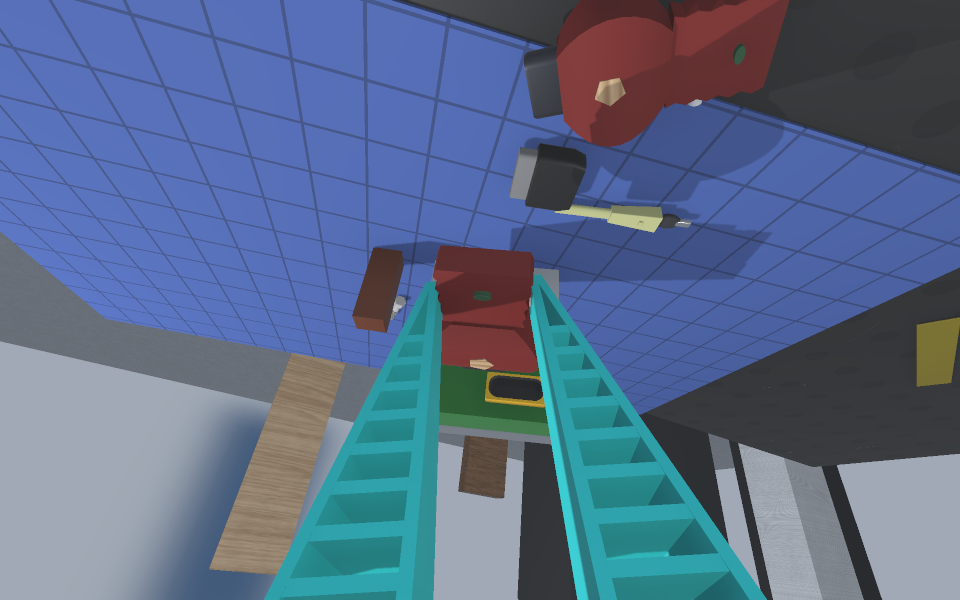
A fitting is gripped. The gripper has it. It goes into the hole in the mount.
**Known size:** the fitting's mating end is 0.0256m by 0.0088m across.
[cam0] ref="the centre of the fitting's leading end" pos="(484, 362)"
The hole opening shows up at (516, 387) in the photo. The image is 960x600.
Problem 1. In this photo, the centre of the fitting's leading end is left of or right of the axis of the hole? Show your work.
Leading end at (484, 362), hole at (516, 387)
Gap along the axis ≈ 16.6 mm
Pushed straight in, it lands at (484, 375)
Its miss has a component of 33.3 px left
Scale that way ≈ 1.9 px/mm
Offset = 33.3 / 1.9 = 17.5 mm
=> Left
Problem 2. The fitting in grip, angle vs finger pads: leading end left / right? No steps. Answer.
Left
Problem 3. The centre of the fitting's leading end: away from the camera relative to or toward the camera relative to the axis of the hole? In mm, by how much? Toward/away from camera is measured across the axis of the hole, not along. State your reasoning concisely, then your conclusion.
Leading end at (484, 362), hole at (516, 387)
Gap along the axis ≈ 16.6 mm
Pushed straight in, it lands at (484, 375)
Its miss has a component of 9.2 px away from the camera
Scale that way ≈ 1.81 px/mm
Offset = 9.2 / 1.81 = 5.1 mm
=> 5.1 mm away
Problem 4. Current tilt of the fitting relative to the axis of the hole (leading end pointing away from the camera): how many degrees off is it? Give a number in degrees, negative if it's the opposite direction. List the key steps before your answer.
If it were straight, the fitting would be seen about 23° from end-on
It's seen about 23° from end-on
Its back end leans 23 - 23 = 0°
=> 0
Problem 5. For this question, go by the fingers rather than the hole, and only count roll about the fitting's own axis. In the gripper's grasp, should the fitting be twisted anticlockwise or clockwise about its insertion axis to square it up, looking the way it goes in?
Anticlockwise
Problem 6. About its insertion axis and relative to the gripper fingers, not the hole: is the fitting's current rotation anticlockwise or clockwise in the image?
clockwise
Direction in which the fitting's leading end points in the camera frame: [0.01, 0.53, 0.85]
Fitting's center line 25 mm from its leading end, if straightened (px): (484, 340)
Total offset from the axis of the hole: 18.3 mm
